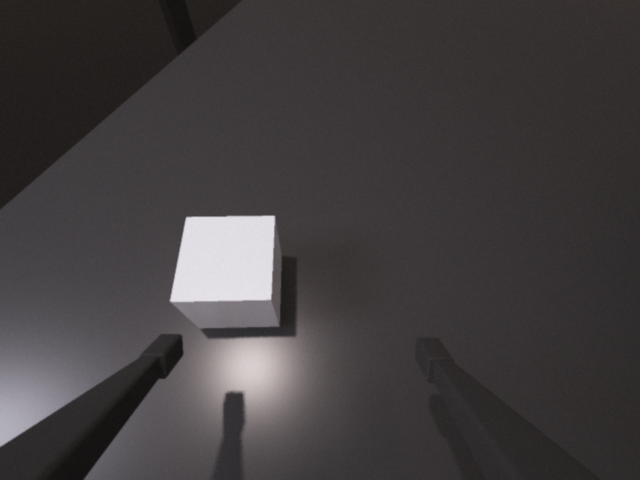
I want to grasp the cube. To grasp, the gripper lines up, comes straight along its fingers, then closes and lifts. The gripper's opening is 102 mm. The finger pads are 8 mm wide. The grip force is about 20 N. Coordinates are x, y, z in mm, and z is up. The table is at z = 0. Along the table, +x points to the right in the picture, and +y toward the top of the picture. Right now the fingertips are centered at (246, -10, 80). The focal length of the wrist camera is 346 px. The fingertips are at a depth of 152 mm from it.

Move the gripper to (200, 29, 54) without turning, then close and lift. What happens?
It's held firmly, and lifts cleanly.

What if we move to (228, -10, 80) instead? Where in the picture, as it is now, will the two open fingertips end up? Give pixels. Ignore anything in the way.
(141, 345) and (374, 348)

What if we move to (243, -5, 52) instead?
(196, 348) and (393, 351)

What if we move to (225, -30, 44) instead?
(157, 401) and (360, 404)

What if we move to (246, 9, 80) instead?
(191, 303) and (409, 307)

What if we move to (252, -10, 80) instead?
(196, 345) and (427, 348)
